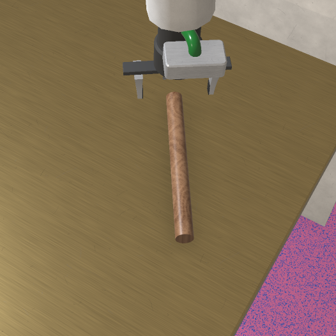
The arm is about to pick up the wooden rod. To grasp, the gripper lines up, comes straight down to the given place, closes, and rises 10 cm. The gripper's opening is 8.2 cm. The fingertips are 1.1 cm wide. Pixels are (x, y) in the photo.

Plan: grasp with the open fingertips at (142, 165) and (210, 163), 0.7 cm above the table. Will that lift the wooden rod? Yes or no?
Yes
